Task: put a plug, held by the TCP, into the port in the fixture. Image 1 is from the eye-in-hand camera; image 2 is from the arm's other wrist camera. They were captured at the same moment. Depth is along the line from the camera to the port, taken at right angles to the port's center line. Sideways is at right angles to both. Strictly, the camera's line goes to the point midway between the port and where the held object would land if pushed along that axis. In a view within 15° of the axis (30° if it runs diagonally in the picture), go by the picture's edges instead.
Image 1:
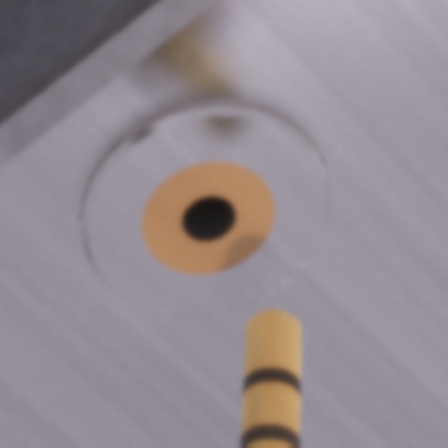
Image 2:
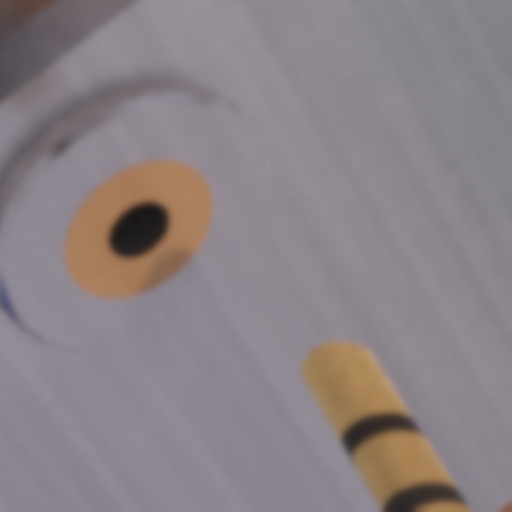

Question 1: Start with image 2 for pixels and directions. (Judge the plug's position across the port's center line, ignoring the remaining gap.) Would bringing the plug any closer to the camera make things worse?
No
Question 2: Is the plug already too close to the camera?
No
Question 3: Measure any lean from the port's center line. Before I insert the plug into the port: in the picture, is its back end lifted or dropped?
Dropped
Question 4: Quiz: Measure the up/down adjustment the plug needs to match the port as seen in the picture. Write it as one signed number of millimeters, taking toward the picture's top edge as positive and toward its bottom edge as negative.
-2.2 mm
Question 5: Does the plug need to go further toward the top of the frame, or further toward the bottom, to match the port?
Further toward the bottom
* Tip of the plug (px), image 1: [273, 320]
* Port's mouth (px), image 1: [208, 218]
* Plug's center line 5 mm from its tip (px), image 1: [271, 396]
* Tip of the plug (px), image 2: [330, 355]
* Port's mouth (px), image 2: [138, 229]
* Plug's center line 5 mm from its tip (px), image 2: [387, 448]
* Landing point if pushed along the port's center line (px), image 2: [183, 218]
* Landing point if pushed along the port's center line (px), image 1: [248, 209]
